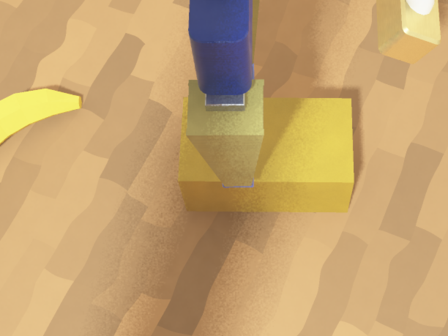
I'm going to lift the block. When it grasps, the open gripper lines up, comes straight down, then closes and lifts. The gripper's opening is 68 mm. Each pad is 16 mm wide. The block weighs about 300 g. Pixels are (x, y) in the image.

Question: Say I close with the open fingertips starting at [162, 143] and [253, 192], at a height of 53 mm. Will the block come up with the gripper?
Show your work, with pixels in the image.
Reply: Way in: clear.
Between the pads: nothing. They close 2 mm short of it.
Answer: No
